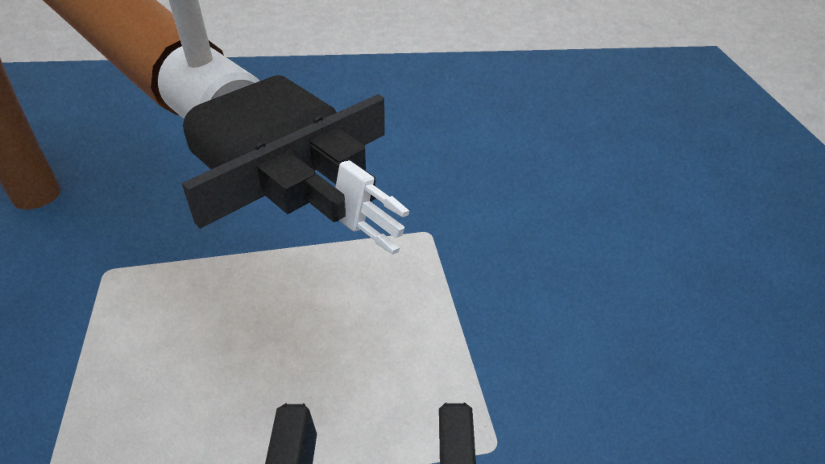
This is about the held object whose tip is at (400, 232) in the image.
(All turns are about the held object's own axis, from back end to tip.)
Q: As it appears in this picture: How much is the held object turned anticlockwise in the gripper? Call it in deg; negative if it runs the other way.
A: -16
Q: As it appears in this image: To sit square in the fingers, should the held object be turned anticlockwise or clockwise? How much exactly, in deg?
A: anticlockwise, 16°
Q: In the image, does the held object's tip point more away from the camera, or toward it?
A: toward
